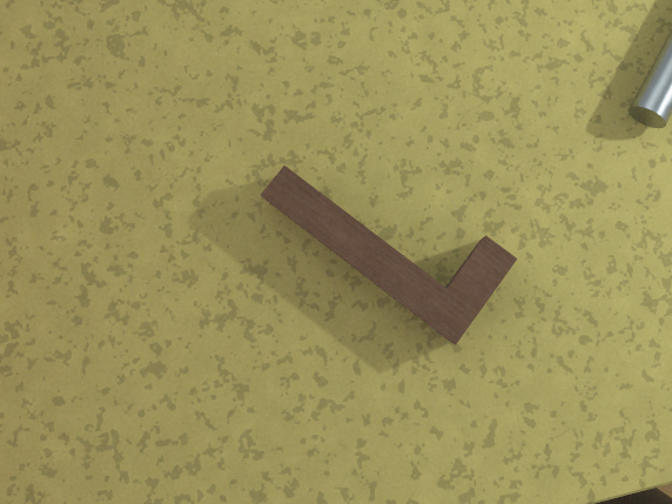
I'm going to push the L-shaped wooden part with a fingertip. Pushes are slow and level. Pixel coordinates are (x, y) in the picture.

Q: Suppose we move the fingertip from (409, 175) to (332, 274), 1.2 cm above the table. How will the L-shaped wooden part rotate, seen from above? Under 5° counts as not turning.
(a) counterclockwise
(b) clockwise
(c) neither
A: a
